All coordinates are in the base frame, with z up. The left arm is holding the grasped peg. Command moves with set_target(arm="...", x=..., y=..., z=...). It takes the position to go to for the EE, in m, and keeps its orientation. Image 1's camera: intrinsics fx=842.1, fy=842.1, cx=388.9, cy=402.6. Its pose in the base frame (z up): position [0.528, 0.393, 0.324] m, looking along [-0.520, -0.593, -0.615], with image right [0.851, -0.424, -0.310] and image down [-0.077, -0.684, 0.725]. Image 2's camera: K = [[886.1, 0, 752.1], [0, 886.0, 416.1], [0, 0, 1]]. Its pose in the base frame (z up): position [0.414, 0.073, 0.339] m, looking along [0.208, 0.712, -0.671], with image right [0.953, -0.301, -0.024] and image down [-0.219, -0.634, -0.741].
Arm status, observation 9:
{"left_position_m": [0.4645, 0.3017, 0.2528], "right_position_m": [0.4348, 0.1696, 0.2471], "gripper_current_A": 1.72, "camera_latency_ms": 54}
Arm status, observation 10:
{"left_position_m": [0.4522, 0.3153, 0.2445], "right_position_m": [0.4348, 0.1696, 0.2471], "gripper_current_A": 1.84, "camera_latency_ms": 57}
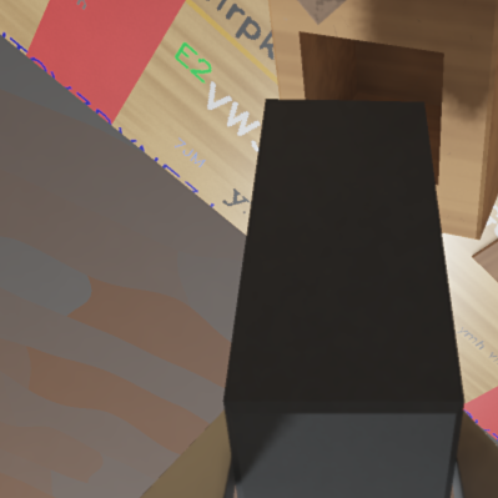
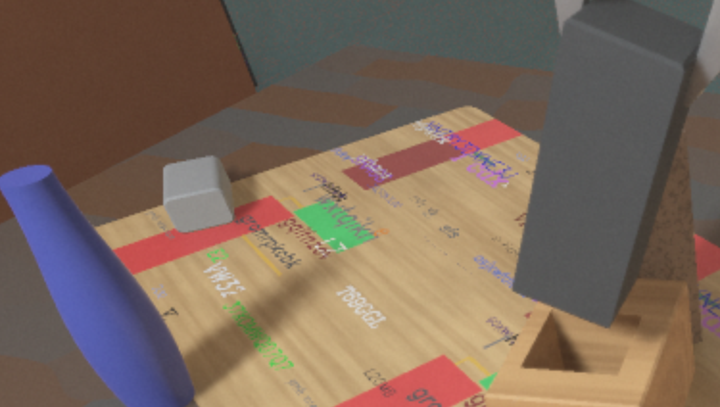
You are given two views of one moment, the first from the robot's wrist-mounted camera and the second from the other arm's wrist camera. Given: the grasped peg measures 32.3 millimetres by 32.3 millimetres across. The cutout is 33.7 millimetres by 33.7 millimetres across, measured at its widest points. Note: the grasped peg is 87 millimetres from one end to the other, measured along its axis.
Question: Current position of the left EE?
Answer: [0.4522, 0.3153, 0.2445]
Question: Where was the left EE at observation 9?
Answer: [0.4645, 0.3017, 0.2528]
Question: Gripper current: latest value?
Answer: 1.84 A
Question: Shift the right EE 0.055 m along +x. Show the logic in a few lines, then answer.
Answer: Now at [0.4348, 0.1696, 0.2471]
Move by [0.0550, 0.0000, 0.0000]
x: 0.4348 + 0.0550 = 0.4898
y: 0.1696 + 0.0000 = 0.1696
z: 0.2471 + 0.0000 = 0.2471
Final answer: set_target(arm="right", x=0.4898, y=0.1696, z=0.2471)
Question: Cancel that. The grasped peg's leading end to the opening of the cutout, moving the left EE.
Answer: set_target(arm="left", x=0.4510, y=0.3164, z=0.2220)
